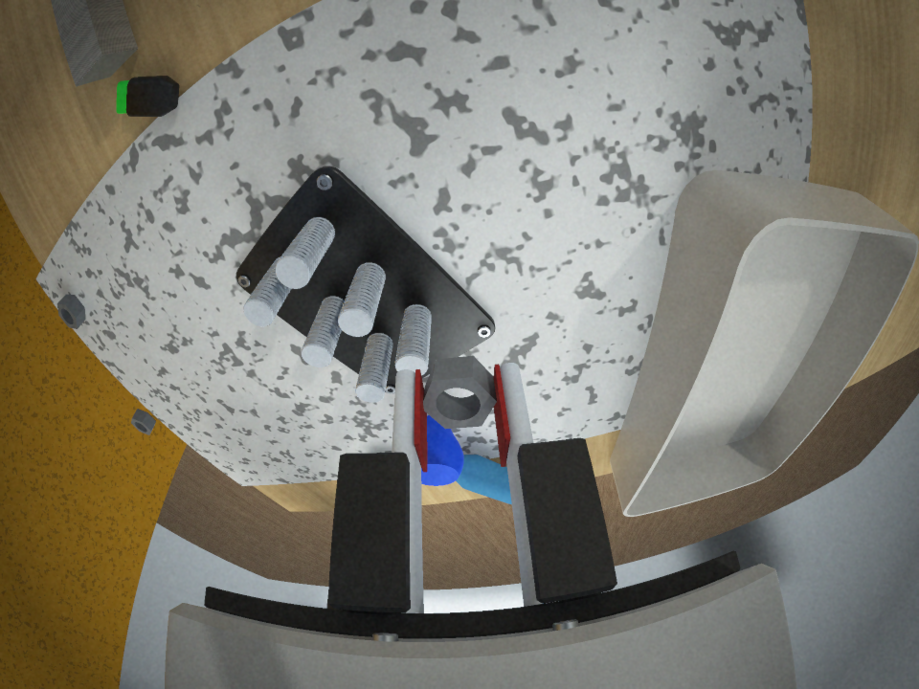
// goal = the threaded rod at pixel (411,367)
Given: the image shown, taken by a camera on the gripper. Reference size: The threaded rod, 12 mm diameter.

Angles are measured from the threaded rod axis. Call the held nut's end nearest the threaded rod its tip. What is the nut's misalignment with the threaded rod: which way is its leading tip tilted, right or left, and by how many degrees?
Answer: Right, 5 degrees
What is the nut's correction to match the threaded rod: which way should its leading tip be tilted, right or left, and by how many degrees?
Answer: Left, 5 degrees
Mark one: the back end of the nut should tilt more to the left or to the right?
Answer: right
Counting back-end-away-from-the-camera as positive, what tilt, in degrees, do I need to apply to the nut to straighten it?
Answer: 8 degrees
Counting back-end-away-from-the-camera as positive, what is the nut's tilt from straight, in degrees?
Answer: -8 degrees
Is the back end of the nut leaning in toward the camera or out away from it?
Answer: toward
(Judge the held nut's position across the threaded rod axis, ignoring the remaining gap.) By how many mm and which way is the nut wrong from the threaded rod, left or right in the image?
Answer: 16.2 mm right
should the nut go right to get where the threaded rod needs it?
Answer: no
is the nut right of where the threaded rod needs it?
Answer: yes
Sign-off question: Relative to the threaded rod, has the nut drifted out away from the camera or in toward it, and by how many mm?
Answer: In toward the camera, 9.2 mm
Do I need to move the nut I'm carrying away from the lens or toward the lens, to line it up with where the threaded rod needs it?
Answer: I need to move it away from the lens.
